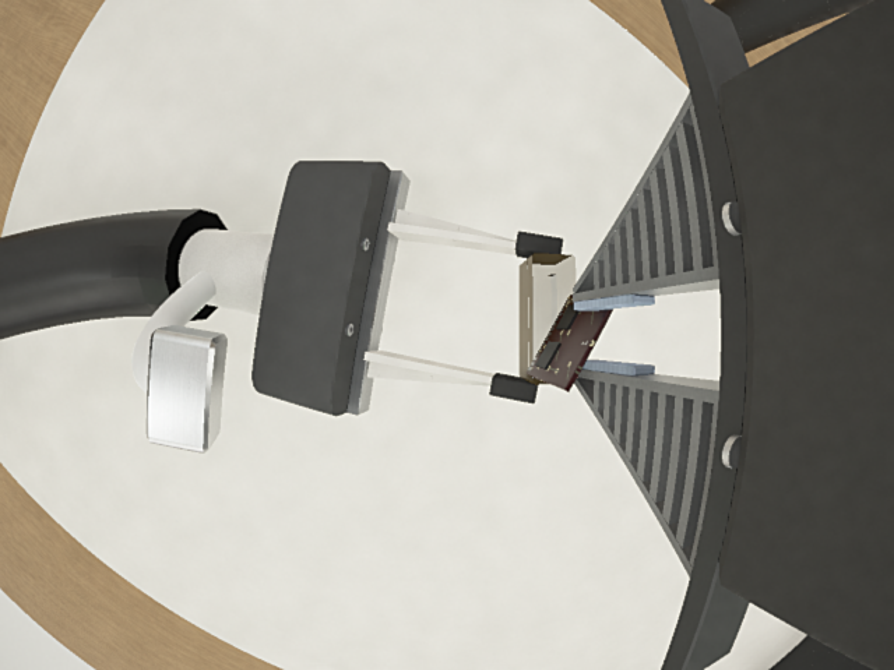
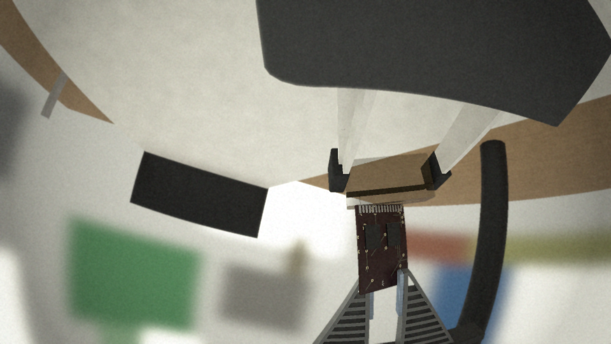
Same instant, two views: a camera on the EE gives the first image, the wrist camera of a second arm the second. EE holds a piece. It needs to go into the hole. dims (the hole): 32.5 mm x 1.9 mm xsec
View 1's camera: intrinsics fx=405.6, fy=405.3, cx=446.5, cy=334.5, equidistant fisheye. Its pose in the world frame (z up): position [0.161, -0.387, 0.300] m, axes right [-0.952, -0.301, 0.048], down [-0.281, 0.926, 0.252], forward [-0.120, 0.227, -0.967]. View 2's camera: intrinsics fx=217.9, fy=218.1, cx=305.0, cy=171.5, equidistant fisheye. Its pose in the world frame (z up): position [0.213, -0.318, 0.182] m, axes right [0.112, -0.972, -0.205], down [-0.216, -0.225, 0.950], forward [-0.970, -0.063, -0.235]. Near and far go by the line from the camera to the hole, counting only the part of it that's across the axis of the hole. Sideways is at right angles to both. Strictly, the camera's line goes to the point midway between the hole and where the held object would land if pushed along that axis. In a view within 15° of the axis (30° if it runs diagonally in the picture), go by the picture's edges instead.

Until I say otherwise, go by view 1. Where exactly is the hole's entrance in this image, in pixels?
[555, 318]

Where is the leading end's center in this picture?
[549, 334]

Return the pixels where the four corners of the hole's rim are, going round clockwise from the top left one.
[552, 273], [557, 273], [557, 364], [552, 364]

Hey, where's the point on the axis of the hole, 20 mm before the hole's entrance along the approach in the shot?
[574, 316]

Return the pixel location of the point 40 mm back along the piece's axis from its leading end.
[591, 335]

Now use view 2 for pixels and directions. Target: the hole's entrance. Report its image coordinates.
[390, 203]

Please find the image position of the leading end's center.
[380, 204]

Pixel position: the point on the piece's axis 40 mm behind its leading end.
[385, 281]

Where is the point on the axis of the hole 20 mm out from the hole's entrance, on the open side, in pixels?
[394, 241]

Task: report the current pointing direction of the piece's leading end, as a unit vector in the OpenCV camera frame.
[-0.04, -0.95, 0.30]

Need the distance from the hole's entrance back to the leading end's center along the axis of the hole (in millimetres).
0.2 mm

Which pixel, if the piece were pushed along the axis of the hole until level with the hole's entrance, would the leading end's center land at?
[380, 204]

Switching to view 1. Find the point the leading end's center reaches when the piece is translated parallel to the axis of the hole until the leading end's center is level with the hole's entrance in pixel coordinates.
[549, 334]

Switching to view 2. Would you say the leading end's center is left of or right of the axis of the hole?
Left

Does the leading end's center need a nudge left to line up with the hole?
No

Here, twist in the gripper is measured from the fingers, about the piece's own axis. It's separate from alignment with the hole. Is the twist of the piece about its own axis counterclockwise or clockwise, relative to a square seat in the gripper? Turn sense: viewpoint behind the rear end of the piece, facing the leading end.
Clockwise

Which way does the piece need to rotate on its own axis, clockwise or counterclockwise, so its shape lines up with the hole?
Counterclockwise

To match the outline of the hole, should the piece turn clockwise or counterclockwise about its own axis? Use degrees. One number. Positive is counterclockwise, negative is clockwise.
+30

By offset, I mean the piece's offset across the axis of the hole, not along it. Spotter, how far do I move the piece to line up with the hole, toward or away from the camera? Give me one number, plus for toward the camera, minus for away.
-3.4 mm

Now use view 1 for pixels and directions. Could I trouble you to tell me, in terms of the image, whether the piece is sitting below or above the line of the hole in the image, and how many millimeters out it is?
Below, 5.6 mm

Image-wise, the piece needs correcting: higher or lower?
Higher
